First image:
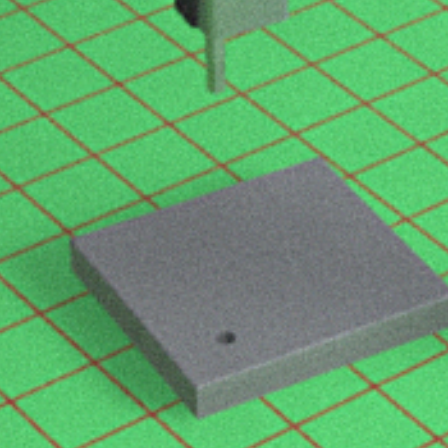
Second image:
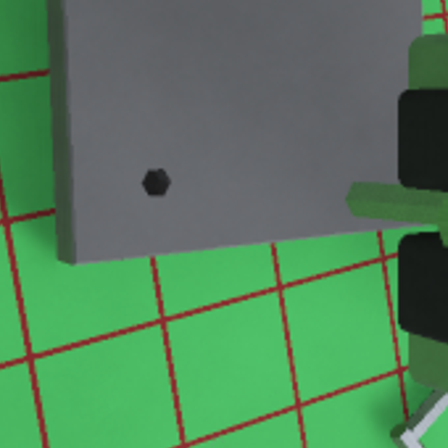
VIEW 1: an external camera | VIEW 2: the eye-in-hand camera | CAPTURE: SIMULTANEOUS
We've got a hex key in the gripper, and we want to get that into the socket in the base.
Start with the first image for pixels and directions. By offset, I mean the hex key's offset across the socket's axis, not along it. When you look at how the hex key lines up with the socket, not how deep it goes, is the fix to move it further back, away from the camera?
No
